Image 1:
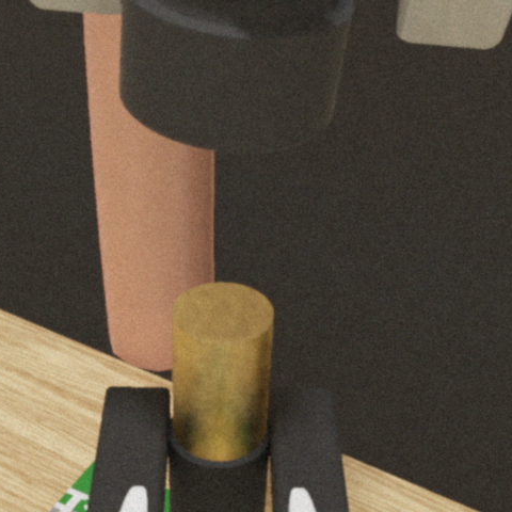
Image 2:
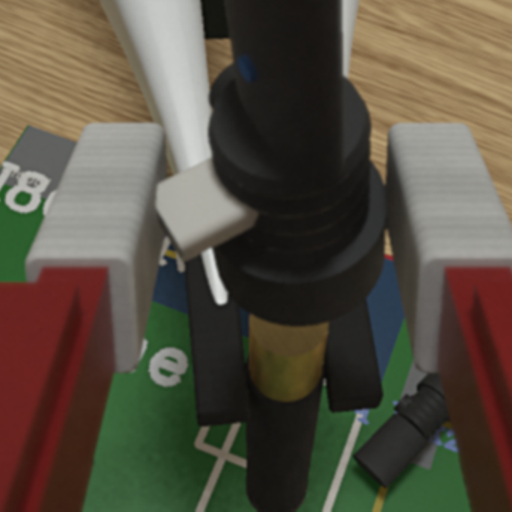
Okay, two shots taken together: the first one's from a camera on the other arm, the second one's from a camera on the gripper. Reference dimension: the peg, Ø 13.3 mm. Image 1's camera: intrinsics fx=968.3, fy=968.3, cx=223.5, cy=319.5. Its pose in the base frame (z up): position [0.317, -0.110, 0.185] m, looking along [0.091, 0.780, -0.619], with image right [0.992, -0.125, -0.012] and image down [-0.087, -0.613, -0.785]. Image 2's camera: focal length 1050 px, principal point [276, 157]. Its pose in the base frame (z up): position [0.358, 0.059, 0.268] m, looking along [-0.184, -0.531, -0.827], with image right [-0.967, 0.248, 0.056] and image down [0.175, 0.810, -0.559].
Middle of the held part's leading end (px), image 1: [226, 98]
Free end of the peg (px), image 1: [222, 311]
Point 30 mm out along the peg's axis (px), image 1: [228, 96]
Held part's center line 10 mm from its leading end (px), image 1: [235, 14]
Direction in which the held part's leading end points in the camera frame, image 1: [-0.10, 0.76, 0.64]
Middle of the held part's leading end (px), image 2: [299, 250]
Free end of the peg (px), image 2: [289, 319]
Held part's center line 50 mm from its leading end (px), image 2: [279, 7]
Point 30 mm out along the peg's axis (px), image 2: [295, 231]
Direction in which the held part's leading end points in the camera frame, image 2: [0.06, 0.58, 0.81]
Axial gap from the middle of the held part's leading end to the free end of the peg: 28.6 mm
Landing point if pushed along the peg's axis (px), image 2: [292, 332]
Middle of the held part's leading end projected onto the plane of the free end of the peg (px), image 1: [220, 300]
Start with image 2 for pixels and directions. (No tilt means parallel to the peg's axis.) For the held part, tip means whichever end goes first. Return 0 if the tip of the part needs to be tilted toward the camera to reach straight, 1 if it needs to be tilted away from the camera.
1
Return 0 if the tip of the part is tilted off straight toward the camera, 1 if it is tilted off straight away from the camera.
0
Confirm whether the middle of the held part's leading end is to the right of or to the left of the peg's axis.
Right
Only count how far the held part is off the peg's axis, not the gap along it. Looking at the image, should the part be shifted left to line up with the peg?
Yes
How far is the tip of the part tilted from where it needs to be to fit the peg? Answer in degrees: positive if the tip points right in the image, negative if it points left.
+5°
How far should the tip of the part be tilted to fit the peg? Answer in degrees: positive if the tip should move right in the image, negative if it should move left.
-5°
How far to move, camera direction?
2.3 mm away from the camera.
